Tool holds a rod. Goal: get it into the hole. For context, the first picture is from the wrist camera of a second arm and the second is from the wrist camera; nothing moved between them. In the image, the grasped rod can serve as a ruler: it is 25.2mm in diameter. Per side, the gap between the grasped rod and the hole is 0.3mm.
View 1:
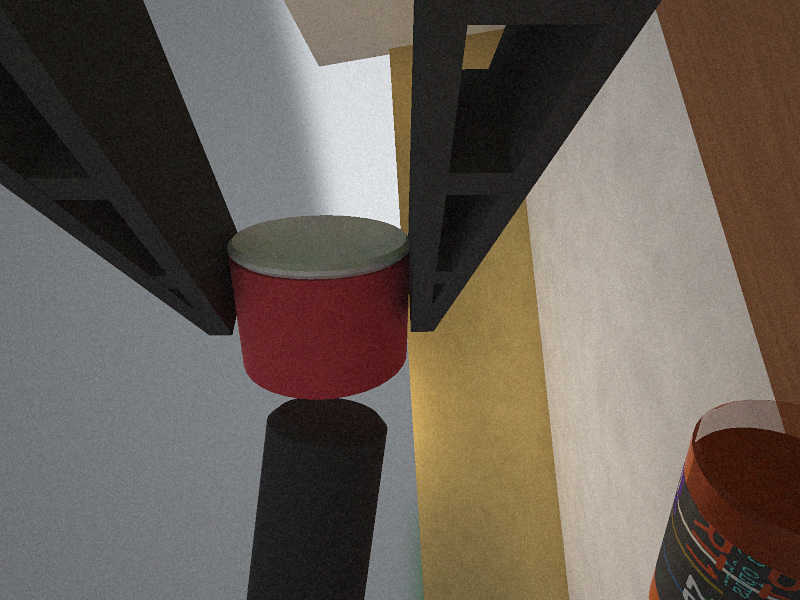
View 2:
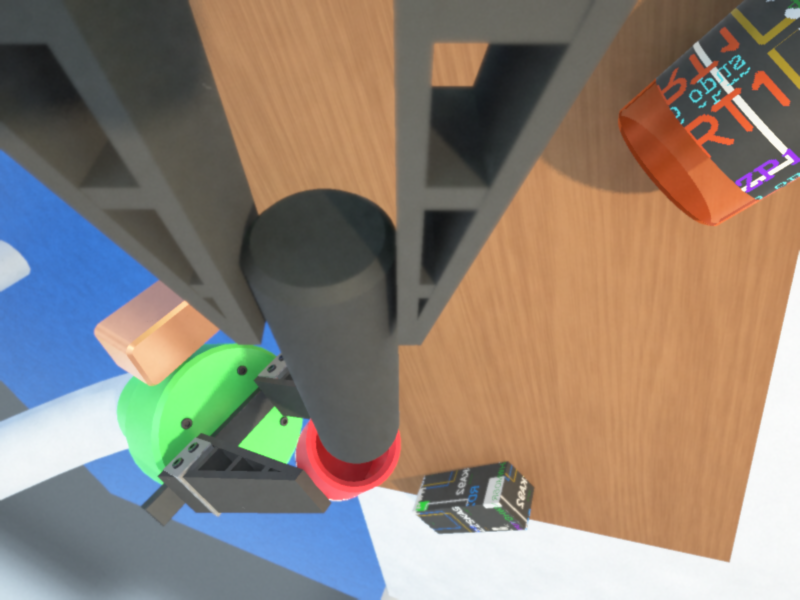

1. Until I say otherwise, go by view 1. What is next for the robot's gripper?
Swing the rod's tail end 10° right and 18° to the far side, pivoting on its tip. Move the rod 3.0 mm to the far side. Then slide it straight in.
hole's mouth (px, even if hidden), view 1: [327, 350]
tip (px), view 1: [329, 412]
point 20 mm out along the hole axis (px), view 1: [331, 428]
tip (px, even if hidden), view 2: [359, 423]
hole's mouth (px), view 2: [355, 440]
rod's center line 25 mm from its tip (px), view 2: [352, 391]
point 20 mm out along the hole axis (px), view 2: [372, 425]
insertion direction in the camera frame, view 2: [-0.34, 0.47, 0.82]
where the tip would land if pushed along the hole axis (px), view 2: [348, 433]
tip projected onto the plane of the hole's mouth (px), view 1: [327, 358]

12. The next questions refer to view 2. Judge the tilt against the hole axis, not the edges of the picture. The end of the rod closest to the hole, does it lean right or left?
It leans right.
